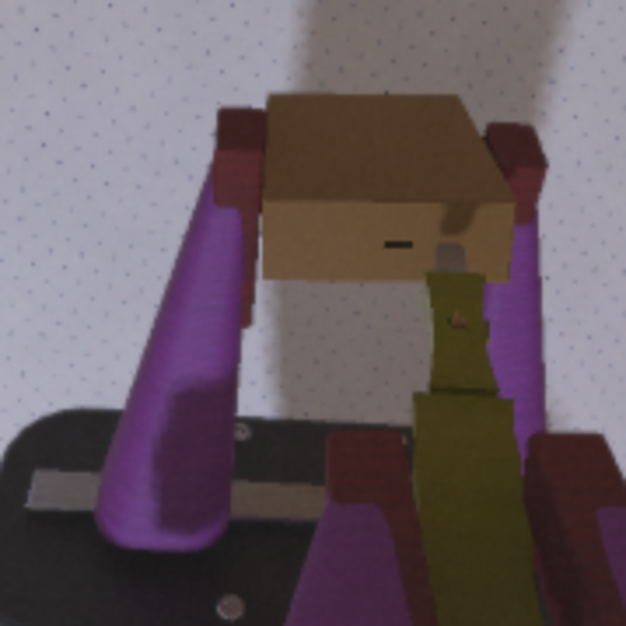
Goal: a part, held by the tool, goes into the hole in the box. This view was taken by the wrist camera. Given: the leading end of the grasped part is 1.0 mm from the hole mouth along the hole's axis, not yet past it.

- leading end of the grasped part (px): (449,244)
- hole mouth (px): (398,244)
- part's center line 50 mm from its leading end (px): (475,597)
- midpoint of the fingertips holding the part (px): (461,476)
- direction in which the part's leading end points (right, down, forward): [0.12, -0.55, 0.83]
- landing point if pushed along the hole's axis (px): (448,241)
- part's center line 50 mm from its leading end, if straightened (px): (542,501)
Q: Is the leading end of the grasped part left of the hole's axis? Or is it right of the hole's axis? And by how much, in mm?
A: right, 6.2 mm
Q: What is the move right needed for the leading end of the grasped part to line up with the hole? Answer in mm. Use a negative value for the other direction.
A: -6.2
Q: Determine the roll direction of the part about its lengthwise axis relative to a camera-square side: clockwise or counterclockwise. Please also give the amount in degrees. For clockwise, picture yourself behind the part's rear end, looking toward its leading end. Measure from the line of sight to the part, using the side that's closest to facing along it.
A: Hard to tell from this view: probably between 13° clockwise and 19° counterclockwise. I'd look again from closer, or from another side.
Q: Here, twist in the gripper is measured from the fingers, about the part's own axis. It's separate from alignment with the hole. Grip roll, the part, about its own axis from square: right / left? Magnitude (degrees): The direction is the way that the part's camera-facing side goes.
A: Unclear from this view: somewhere between 11° left and 21° right. I'd look again from closer, or from another side.
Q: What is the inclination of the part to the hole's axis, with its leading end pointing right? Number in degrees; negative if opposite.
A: 9
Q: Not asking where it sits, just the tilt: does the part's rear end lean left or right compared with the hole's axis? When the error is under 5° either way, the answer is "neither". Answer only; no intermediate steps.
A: left
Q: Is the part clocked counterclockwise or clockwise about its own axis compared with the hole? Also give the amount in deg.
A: Unclear from this view: probably between 23° clockwise and 10° counterclockwise. I'd look again from closer, or from another side.
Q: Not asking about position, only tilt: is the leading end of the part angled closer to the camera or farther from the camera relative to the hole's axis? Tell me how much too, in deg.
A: closer, 11°
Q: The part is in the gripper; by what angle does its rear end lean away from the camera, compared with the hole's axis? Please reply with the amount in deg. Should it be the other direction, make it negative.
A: 11
